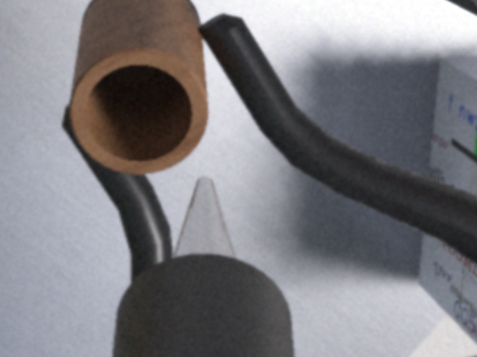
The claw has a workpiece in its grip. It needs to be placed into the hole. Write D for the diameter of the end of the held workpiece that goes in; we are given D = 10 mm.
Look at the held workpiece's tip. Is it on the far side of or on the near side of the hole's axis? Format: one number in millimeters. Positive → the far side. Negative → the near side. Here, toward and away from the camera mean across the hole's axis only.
-2.2
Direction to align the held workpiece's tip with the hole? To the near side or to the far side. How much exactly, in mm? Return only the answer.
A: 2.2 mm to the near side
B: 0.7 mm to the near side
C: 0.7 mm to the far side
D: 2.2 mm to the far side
D
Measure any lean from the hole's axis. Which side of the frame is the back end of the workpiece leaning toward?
Left
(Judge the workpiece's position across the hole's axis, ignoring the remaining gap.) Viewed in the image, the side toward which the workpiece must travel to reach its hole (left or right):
Left
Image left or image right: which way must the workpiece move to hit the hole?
Image left
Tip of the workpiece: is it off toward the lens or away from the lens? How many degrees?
Toward the lens, 4°
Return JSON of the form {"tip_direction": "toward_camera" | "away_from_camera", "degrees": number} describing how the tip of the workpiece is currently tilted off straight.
{"tip_direction": "toward_camera", "degrees": 4}
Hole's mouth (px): (138, 113)
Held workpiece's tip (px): (204, 183)
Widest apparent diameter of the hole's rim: 107 px
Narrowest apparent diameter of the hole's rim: 96 px
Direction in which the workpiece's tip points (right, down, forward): [0.03, -0.51, 0.86]
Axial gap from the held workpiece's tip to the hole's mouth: 24.3 mm
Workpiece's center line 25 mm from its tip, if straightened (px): (212, 301)
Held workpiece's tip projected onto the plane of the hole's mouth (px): (199, 97)
